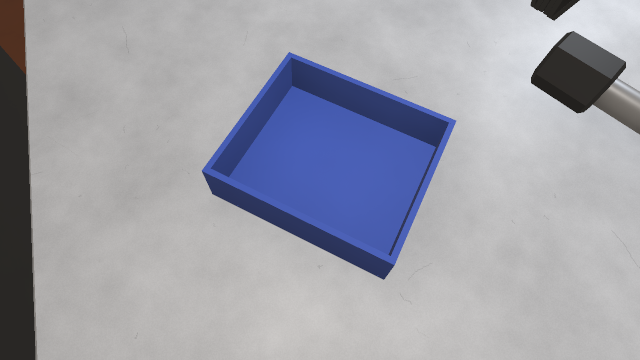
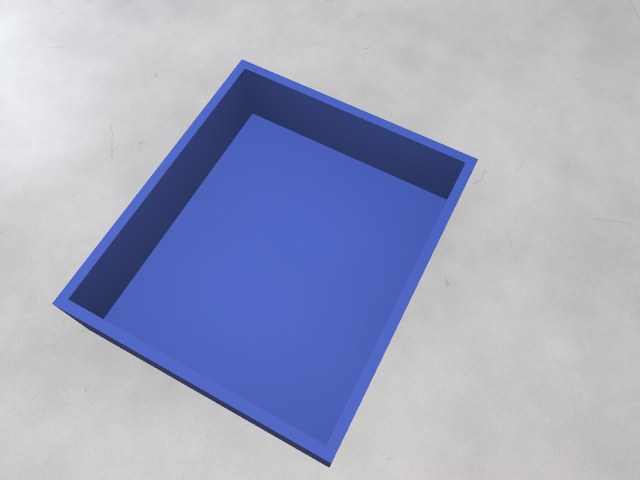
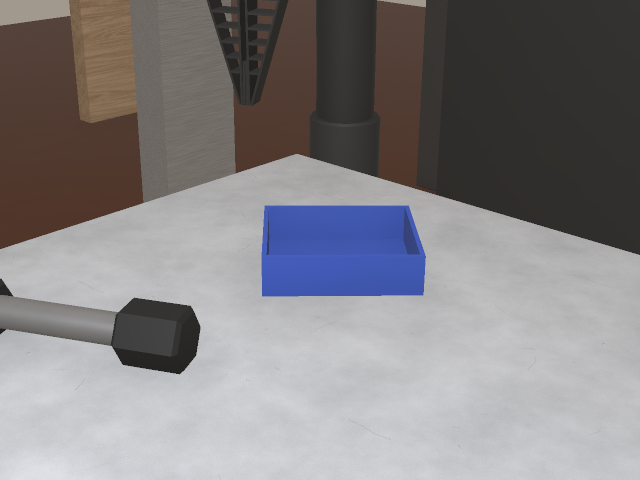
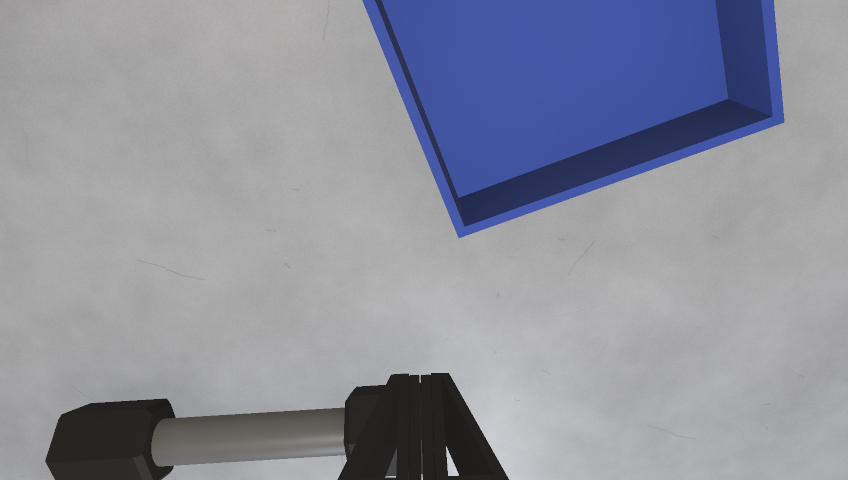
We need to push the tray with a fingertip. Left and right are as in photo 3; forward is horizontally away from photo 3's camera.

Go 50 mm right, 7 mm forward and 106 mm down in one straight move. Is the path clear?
Yes.
